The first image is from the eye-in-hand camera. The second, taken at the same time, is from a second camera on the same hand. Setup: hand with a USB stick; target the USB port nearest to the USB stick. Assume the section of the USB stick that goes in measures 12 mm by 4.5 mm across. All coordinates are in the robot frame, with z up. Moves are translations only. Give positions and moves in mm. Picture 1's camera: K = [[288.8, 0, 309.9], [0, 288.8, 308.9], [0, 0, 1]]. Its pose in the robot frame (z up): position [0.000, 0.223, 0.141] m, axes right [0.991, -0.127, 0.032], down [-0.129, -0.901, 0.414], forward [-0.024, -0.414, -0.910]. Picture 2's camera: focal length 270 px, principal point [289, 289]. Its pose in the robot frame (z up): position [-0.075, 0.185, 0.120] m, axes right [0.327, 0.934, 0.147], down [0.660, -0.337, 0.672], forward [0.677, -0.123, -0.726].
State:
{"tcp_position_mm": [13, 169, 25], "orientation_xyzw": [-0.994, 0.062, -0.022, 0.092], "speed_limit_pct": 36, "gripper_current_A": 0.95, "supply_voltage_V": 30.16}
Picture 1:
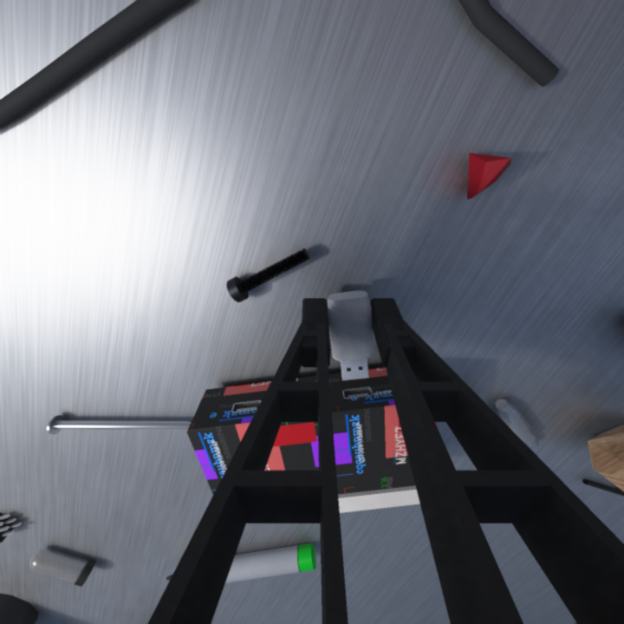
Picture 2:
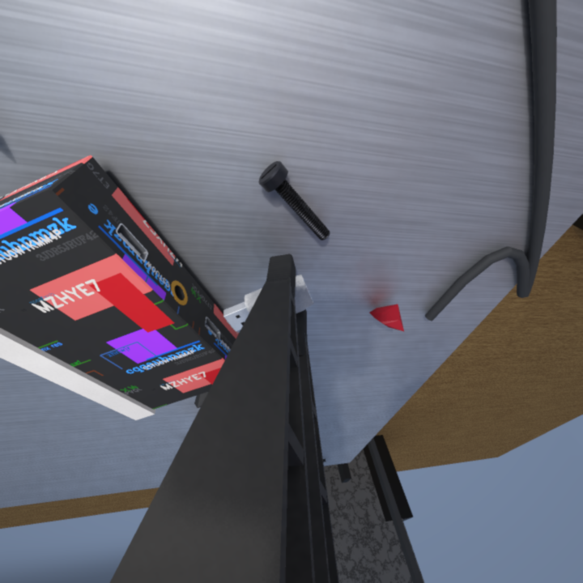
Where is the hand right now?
[13, 169, 25]

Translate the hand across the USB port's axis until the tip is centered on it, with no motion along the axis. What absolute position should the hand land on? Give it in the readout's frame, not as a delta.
[13, 169, 26]
